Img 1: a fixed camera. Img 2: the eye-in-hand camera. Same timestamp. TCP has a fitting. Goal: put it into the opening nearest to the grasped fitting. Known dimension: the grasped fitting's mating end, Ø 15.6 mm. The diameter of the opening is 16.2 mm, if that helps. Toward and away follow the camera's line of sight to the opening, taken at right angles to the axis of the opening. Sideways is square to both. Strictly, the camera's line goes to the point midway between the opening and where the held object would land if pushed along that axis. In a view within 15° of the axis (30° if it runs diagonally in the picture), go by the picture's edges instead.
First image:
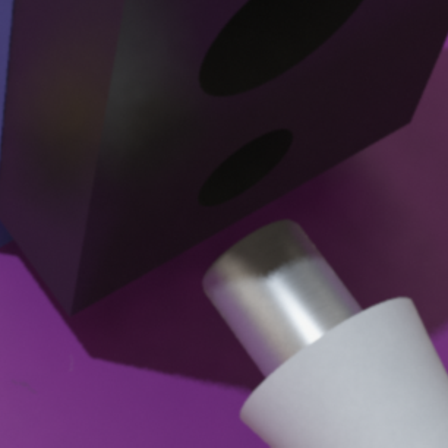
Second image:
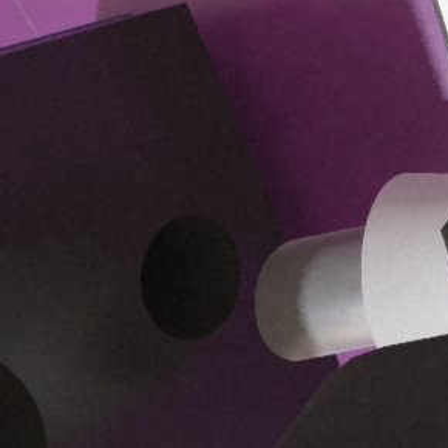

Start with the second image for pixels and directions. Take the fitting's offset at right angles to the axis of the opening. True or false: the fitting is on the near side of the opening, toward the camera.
False

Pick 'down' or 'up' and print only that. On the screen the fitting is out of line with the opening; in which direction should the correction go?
up

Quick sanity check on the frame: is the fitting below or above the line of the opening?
Below

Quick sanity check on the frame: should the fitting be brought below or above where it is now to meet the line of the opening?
Above

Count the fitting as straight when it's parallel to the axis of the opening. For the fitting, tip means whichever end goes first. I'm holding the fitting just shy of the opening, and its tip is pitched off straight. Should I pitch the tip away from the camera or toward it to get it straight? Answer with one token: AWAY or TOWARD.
AWAY

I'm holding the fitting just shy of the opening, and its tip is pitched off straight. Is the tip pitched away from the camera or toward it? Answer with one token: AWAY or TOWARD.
TOWARD

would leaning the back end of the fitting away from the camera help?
no
